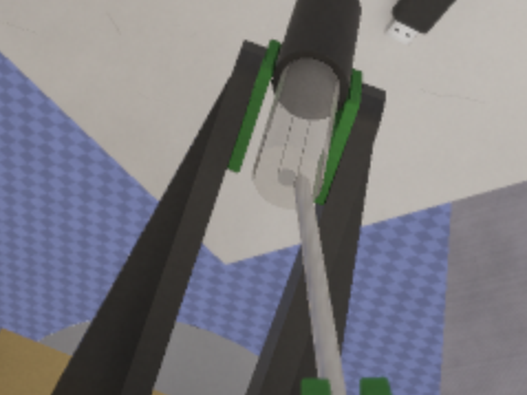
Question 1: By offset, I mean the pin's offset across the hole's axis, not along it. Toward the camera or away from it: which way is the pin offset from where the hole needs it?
Toward
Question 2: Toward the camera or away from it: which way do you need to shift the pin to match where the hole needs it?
Away
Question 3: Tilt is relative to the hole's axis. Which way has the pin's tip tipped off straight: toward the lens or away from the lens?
Away from the lens, by 15°.
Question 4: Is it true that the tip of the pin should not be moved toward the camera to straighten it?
No
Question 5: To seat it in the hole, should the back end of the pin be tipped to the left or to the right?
left
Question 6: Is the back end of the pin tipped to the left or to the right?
right
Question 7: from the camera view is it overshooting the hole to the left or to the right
to the right
